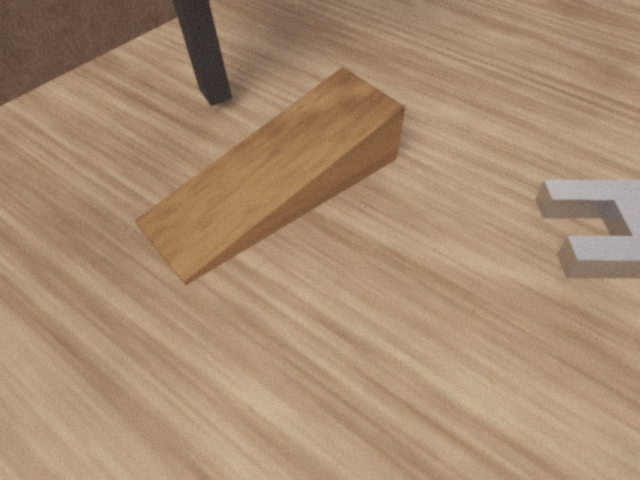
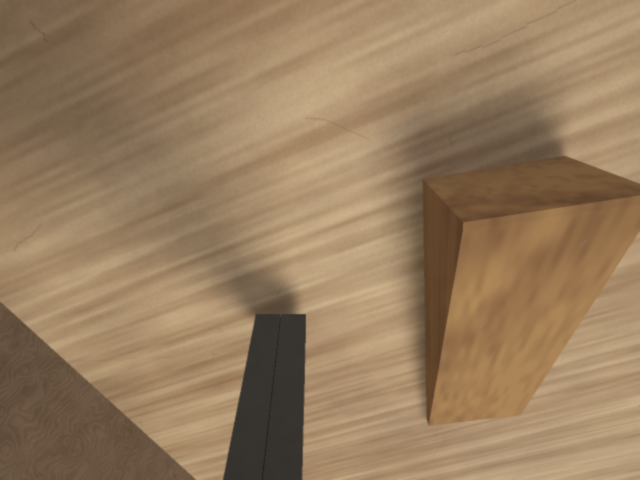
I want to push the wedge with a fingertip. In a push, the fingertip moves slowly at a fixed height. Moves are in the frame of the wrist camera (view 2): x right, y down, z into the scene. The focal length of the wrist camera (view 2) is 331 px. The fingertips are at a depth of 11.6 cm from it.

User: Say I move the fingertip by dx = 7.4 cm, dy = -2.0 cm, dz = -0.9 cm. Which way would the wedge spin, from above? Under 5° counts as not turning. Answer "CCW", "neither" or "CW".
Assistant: CW

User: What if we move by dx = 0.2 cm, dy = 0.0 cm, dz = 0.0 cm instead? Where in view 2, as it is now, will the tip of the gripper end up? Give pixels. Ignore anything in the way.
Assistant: (287, 325)
